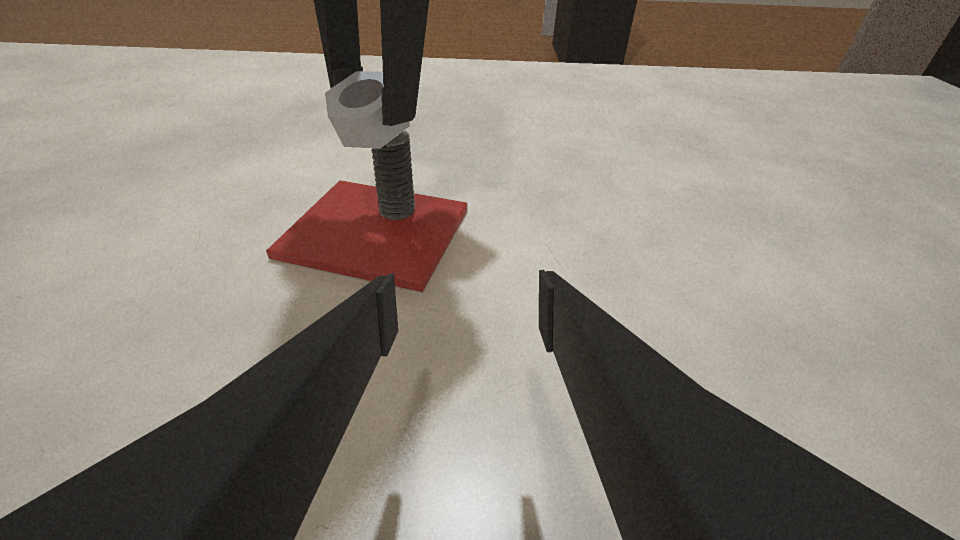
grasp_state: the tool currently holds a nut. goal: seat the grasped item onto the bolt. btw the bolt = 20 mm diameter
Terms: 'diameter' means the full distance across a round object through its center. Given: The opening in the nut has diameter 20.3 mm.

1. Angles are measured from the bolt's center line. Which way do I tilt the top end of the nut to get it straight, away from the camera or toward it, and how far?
Away from the camera, 13 degrees
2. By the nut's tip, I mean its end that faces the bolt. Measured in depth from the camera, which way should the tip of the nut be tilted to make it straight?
Toward the camera
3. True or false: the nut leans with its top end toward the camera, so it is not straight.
True
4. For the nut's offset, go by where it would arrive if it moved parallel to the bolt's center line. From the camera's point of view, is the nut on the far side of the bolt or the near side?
The near side
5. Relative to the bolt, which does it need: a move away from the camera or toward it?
away
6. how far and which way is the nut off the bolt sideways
6.4 mm left
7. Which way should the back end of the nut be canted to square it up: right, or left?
It should be canted right.
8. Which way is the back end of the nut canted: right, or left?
It's canted left.
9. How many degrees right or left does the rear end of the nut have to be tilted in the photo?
14° right.
